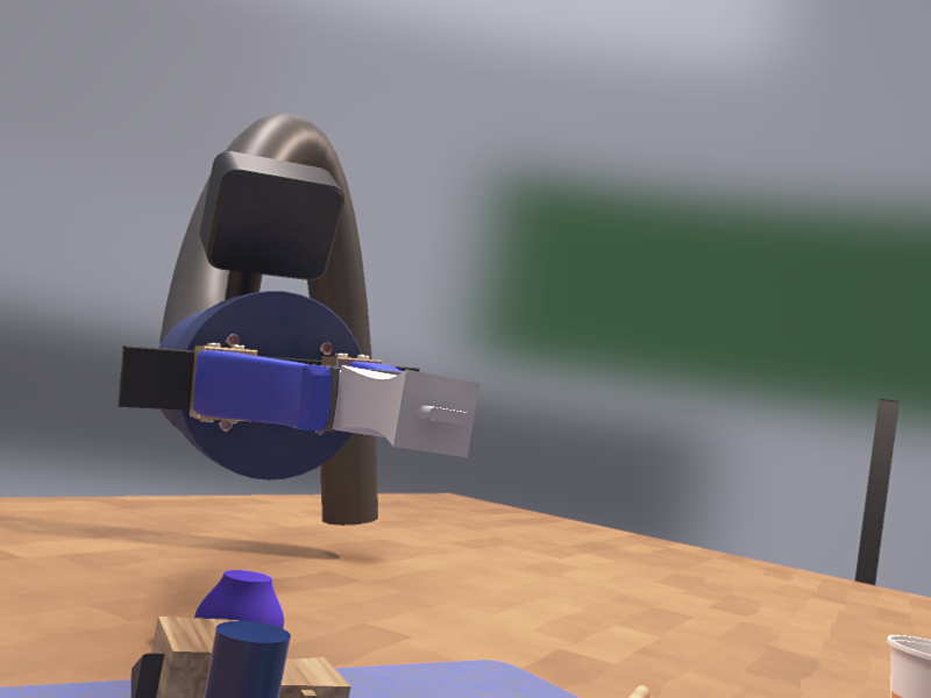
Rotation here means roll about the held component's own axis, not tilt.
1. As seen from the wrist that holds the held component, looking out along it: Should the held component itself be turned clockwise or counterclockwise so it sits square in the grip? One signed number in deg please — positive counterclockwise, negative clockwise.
-6
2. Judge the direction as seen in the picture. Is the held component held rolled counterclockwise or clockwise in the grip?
Clockwise
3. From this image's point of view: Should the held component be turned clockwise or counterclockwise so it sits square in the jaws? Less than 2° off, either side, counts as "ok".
Counterclockwise
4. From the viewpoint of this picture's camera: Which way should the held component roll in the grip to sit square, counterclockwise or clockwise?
Counterclockwise
